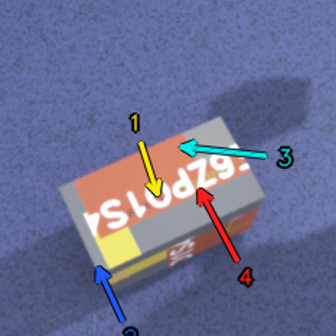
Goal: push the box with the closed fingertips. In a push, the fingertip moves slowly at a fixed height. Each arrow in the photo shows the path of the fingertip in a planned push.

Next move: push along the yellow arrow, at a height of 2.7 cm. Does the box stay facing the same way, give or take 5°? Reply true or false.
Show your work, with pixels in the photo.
The push goes from [140, 143] to [157, 193].
In the photo, it goes mostly down.
The center of mass is at [162, 209].
The push's line passes through the center of mass.
Pushing down, through the center of mass, slides it with almost no turn.
Answer: true
